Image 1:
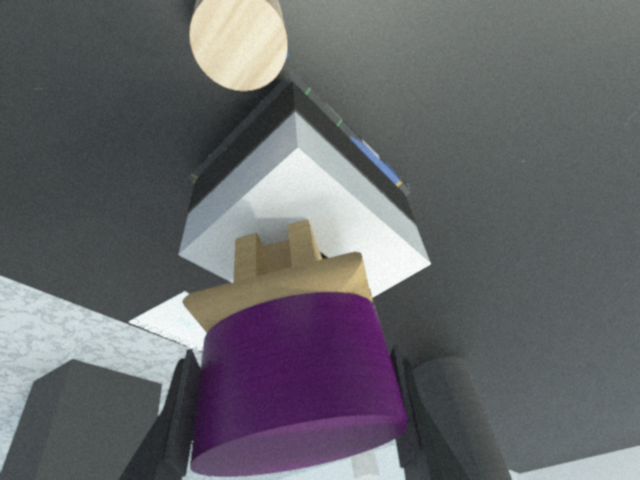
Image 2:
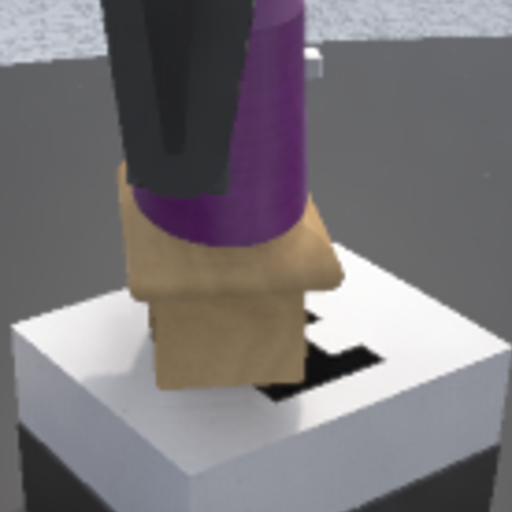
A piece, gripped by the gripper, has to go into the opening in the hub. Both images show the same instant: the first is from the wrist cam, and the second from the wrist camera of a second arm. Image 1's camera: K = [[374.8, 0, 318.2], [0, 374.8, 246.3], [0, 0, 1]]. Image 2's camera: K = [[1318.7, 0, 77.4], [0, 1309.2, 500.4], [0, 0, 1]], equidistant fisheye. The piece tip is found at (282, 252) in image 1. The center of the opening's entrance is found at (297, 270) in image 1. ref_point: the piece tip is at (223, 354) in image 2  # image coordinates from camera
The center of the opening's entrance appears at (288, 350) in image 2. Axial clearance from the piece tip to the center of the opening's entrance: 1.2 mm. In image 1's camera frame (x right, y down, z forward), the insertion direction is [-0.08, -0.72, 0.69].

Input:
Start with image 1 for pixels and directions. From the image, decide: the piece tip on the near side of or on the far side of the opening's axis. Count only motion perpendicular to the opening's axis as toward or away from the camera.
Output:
Near side
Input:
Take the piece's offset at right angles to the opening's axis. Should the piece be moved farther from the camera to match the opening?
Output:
Yes
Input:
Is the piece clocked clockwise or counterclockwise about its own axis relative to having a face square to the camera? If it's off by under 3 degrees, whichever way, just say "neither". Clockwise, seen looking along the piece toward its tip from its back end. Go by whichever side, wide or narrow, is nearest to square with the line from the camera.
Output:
Counterclockwise
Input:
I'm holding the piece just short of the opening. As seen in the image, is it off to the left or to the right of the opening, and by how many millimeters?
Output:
To the left, 5.7 mm
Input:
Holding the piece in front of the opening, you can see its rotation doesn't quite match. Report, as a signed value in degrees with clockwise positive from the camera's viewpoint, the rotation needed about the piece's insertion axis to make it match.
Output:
-30 degrees
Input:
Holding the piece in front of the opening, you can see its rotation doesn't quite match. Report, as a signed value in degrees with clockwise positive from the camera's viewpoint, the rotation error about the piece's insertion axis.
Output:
+30 degrees
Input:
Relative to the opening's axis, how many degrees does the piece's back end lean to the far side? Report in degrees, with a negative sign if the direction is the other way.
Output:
-2
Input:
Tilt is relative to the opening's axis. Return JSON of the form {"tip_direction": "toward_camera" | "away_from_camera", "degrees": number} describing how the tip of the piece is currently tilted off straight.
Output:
{"tip_direction": "away_from_camera", "degrees": 2}
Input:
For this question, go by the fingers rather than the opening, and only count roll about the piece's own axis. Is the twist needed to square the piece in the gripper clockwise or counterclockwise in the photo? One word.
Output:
clockwise
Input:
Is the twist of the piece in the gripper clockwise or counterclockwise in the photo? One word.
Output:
counterclockwise
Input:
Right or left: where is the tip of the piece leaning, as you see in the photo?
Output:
left
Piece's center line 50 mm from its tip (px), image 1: (292, 368)
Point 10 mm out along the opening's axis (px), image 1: (298, 288)
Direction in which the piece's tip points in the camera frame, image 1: [-0.13, -0.69, 0.72]
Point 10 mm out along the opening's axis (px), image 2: (290, 307)
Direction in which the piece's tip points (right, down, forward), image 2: [0.08, 0.83, 0.56]
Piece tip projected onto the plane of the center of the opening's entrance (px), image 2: (223, 359)
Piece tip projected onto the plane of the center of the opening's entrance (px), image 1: (282, 250)
